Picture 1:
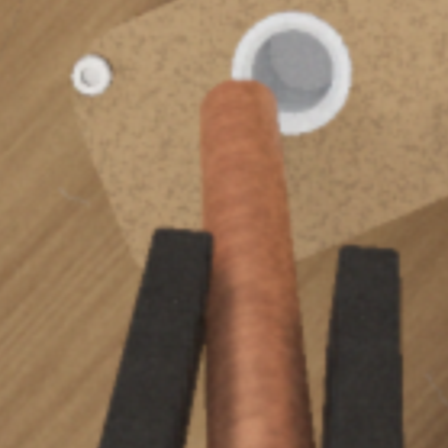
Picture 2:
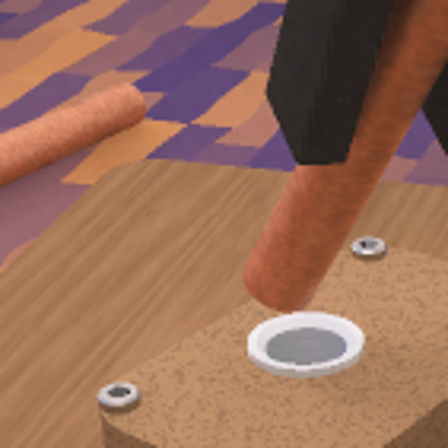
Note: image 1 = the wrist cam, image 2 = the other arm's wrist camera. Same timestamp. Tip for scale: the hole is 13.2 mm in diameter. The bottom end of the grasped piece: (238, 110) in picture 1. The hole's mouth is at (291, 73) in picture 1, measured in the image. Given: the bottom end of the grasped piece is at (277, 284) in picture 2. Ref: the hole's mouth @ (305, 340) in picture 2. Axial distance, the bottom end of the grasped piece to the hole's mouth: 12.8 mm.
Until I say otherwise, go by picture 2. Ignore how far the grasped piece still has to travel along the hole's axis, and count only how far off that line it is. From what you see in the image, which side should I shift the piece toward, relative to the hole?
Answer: The right
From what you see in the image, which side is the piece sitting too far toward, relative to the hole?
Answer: The left
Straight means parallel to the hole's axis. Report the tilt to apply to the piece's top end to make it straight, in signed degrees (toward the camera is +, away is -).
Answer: -19°
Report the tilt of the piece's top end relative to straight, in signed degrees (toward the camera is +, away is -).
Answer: +19°
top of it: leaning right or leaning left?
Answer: right
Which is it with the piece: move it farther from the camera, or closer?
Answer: Move it farther from the camera, 5.1 mm.
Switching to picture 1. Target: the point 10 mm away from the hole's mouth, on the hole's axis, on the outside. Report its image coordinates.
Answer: (281, 86)
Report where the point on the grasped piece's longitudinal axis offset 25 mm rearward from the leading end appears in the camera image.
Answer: (247, 237)
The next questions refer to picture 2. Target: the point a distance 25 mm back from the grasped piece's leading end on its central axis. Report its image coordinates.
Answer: (340, 168)
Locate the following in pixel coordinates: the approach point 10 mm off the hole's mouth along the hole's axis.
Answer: (303, 284)
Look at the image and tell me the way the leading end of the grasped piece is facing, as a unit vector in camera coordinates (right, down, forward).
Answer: [-0.41, 0.62, 0.67]
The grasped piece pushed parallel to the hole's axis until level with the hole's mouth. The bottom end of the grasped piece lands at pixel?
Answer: (281, 357)
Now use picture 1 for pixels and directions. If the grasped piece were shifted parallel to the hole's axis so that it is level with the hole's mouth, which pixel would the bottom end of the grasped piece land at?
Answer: (254, 91)
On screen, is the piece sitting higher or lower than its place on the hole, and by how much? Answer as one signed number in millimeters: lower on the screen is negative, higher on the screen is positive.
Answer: -2.8 mm
